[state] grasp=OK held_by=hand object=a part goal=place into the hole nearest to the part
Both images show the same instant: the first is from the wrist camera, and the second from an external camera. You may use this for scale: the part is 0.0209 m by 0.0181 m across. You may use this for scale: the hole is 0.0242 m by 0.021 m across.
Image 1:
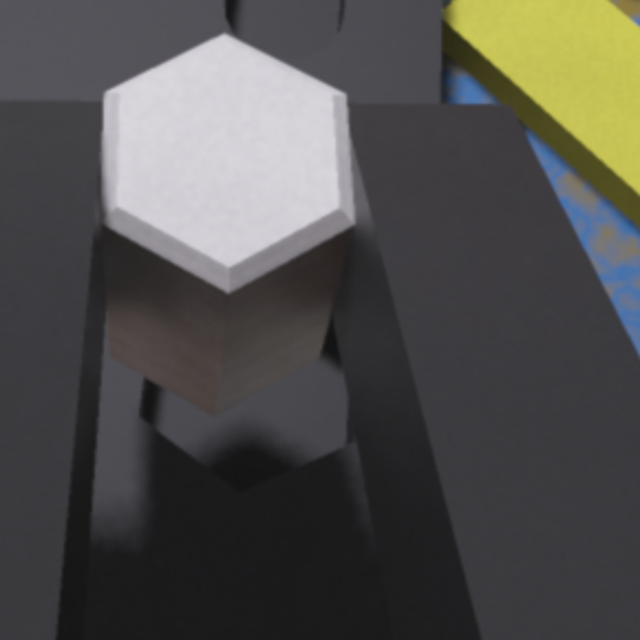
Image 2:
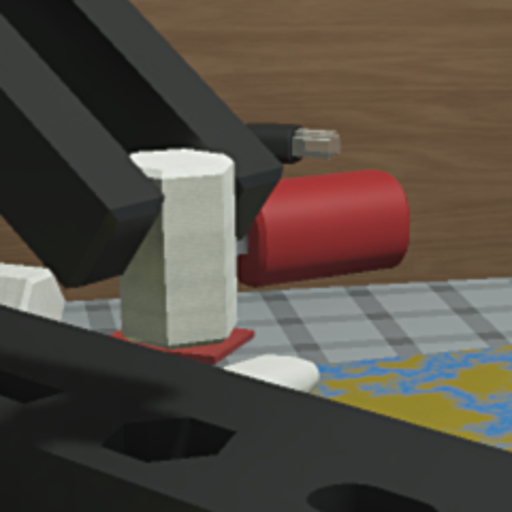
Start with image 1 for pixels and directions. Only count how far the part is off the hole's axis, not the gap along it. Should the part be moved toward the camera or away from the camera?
away from the camera

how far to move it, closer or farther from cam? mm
farther, 0.9 mm

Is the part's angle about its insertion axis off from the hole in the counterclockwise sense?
Yes.

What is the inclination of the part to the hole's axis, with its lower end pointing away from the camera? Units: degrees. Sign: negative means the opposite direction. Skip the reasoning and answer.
0
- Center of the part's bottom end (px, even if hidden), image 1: (213, 304)
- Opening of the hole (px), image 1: (251, 367)
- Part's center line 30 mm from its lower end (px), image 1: (226, 152)
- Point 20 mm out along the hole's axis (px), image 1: (263, 292)
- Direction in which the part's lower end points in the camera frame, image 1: [-0.01, 0.56, 0.83]
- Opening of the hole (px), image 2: (169, 439)
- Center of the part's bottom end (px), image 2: (180, 334)
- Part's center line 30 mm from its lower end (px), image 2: (174, 162)
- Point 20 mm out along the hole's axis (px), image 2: (164, 328)
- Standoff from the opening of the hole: 17.8 mm
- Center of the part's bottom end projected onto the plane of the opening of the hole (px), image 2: (184, 431)
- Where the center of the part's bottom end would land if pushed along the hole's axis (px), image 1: (207, 371)

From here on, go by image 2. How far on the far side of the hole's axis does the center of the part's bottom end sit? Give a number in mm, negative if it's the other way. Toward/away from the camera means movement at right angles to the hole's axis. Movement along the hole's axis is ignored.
3.5

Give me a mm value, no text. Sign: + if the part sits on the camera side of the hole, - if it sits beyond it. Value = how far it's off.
-3.5
